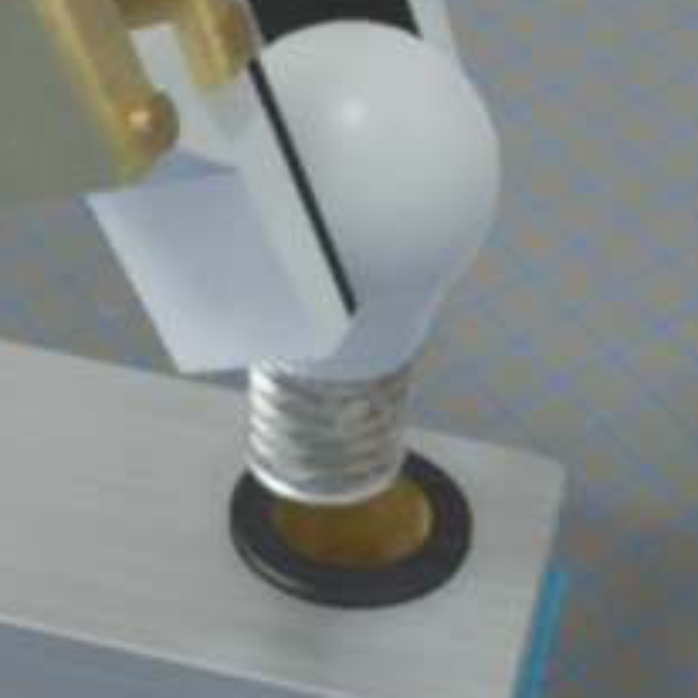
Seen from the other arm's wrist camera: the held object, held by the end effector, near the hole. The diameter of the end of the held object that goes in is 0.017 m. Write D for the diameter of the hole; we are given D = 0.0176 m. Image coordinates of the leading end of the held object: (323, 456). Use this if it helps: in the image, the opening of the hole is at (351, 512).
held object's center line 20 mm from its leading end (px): (337, 302)
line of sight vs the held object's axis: 49°
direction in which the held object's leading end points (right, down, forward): [-0.06, 0.74, 0.67]
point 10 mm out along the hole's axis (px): (358, 443)
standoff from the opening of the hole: 13.2 mm
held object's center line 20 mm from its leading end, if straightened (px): (337, 302)
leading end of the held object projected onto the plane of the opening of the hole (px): (314, 547)
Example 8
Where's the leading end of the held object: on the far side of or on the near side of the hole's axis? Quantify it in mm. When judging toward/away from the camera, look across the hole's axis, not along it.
6.3 mm to the near side
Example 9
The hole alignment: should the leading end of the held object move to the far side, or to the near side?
far side
